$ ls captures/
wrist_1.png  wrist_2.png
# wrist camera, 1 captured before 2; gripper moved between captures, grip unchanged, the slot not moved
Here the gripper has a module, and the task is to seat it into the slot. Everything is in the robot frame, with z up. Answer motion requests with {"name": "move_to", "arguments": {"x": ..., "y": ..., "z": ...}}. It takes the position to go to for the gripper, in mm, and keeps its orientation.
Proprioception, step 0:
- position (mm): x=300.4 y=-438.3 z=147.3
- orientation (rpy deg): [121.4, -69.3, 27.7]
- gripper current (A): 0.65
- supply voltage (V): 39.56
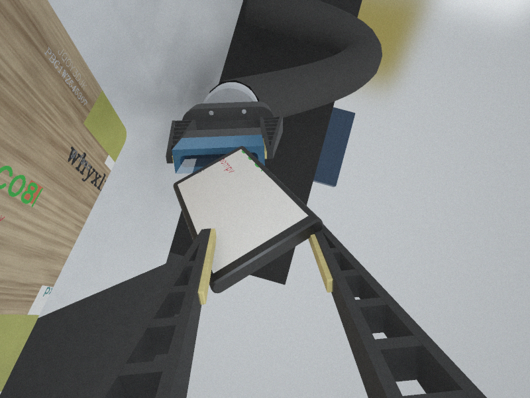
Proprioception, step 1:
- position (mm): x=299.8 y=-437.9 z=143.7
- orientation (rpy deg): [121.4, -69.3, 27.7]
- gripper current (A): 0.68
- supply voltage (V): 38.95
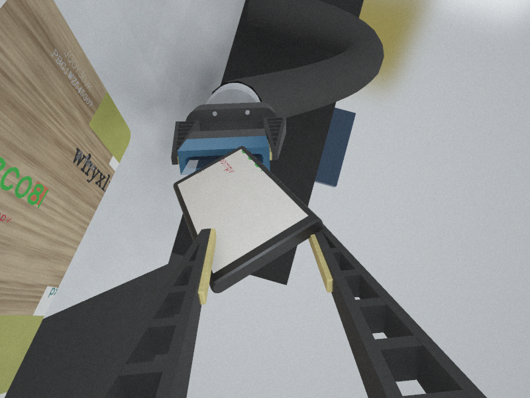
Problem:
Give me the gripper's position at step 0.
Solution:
x=300.4 y=-438.3 z=147.3

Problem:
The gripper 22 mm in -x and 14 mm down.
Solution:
{"name": "move_to", "arguments": {"x": 277.8, "y": -437.9, "z": 129.7}}
